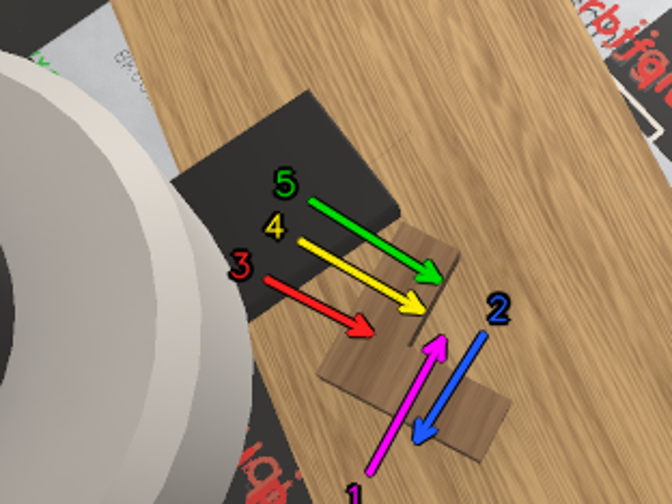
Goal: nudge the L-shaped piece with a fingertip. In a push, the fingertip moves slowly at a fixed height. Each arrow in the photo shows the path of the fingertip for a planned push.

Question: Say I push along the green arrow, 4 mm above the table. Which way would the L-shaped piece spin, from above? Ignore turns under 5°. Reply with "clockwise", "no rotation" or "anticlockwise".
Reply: clockwise
